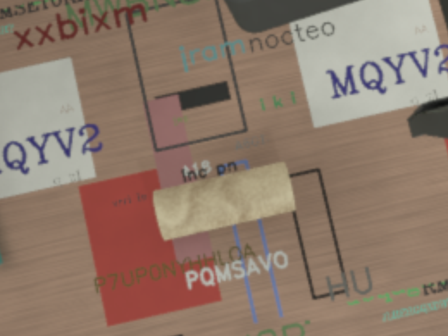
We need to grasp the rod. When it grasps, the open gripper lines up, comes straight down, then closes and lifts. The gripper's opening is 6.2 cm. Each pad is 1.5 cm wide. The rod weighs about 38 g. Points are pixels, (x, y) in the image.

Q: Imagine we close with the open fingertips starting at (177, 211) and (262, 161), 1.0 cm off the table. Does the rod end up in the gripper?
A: No
